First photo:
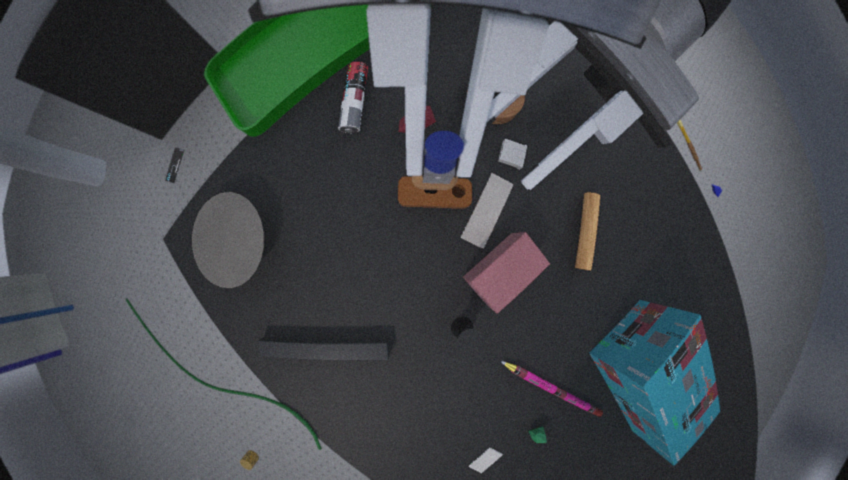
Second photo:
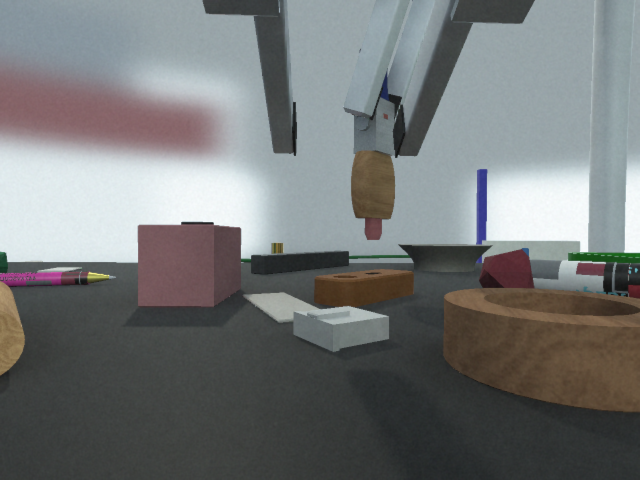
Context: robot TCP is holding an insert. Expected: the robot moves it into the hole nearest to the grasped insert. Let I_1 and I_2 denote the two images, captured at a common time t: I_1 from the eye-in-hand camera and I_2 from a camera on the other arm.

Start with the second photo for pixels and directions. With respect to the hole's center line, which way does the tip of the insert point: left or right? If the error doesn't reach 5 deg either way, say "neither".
neither
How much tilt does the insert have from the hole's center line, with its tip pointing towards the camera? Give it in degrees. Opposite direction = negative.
0
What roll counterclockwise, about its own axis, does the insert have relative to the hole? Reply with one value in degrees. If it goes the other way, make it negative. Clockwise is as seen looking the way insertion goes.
0
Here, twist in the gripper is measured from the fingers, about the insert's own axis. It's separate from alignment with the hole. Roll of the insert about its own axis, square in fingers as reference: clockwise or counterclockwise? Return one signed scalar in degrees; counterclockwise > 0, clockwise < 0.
-1
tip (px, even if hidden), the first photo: (432, 186)
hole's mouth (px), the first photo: (430, 190)
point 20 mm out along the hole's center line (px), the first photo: (432, 185)
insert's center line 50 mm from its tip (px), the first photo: (437, 169)
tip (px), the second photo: (373, 239)
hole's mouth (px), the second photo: (373, 273)
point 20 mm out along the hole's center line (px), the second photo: (373, 233)
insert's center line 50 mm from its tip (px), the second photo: (374, 139)
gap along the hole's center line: 16.9 mm
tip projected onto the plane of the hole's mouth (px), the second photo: (373, 273)
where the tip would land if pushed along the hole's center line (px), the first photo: (430, 190)
